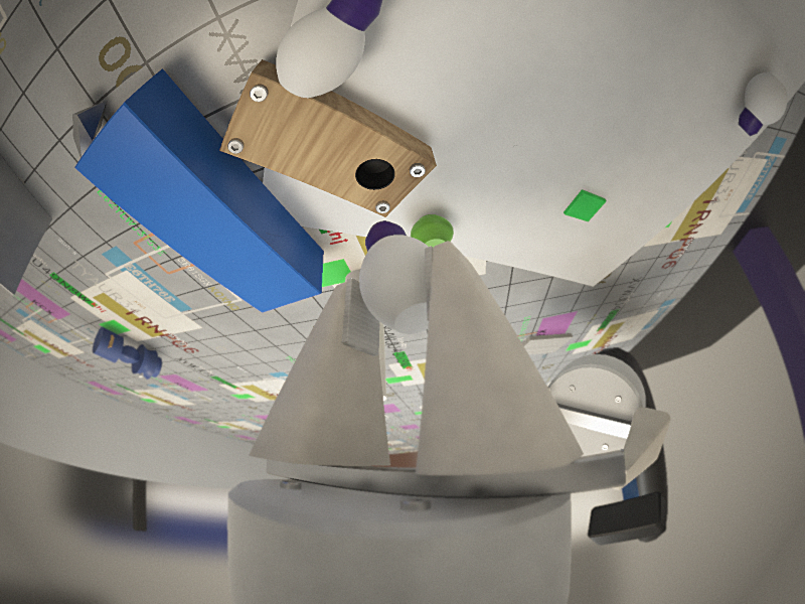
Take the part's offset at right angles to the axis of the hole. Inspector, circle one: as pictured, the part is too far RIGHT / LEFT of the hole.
Right
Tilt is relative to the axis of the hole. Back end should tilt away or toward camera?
away
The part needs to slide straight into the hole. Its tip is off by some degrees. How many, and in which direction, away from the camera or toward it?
9 degrees, away from the camera.
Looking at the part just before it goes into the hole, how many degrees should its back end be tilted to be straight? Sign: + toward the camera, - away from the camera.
-9°
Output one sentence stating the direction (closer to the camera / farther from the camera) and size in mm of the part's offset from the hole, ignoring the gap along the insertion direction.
The part is 4.4 mm farther from the camera.
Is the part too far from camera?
Yes
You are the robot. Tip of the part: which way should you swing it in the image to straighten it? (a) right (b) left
a
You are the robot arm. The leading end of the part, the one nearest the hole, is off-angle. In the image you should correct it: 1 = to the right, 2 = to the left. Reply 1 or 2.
1
